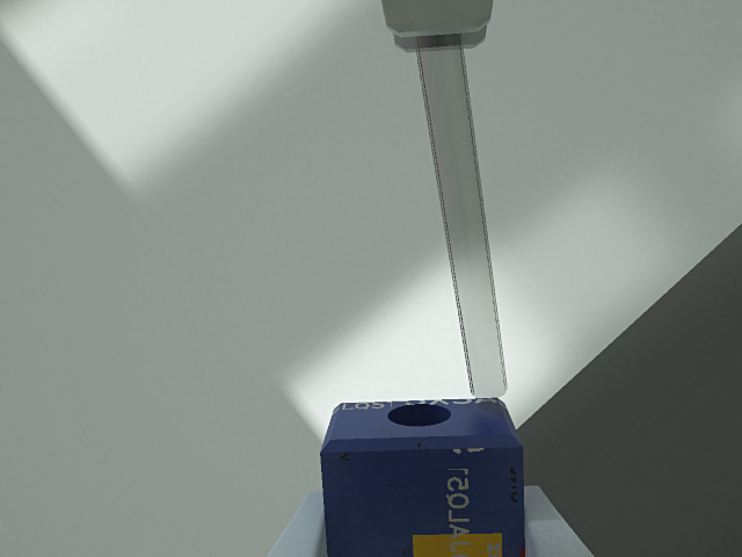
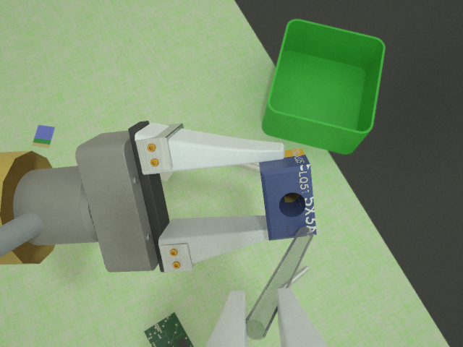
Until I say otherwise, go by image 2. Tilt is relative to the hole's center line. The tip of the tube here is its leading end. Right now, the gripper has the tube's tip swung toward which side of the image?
Right
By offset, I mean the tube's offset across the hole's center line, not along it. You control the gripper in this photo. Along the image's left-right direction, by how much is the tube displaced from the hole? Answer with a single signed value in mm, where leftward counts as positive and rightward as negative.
-2.1 mm
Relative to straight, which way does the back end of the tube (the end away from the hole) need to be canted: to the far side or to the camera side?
Far side
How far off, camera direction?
15.5 mm too far from the camera.
